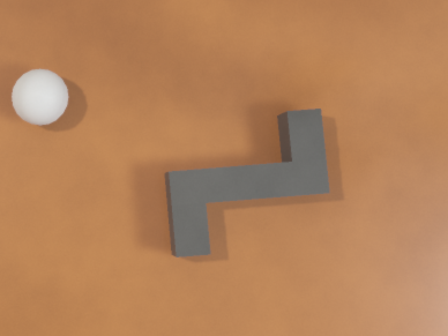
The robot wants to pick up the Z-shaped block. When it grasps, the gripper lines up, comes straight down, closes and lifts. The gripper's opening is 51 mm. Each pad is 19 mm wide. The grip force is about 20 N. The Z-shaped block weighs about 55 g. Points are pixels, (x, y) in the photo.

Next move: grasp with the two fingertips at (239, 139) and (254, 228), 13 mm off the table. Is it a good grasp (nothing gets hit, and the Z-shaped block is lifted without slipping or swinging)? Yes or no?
Yes
